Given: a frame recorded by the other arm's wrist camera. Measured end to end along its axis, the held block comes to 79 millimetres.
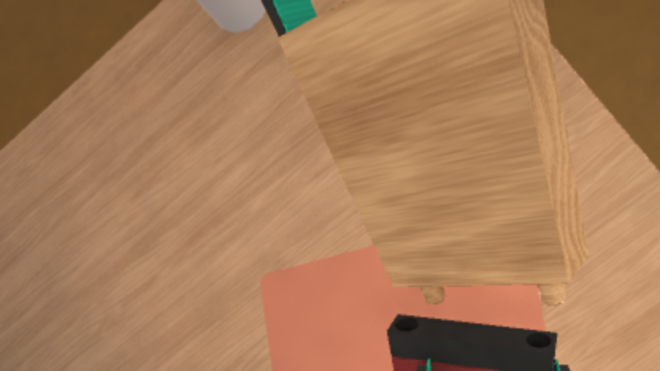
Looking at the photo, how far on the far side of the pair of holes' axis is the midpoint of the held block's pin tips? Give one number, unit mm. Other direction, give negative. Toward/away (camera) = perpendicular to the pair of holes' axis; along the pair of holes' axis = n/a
+1.0

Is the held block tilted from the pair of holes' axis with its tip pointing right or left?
Right

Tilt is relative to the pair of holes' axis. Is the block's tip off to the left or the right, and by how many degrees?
The right, 17°

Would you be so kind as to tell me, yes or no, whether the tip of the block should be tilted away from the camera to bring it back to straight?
Yes

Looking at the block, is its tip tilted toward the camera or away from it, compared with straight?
toward

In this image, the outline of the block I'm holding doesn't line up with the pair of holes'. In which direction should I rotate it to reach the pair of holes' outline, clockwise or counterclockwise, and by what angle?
Counterclockwise, 17°.

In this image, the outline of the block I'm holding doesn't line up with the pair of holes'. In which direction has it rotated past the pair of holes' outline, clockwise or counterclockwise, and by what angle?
Clockwise, 17°.

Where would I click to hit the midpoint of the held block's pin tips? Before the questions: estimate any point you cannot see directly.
[490, 300]

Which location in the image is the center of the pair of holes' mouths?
[471, 332]

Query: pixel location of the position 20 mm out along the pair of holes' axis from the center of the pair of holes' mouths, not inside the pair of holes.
[469, 277]

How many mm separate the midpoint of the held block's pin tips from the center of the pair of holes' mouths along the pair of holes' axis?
11.5 mm

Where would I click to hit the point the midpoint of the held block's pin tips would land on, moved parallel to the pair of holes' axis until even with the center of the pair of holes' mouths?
[490, 330]
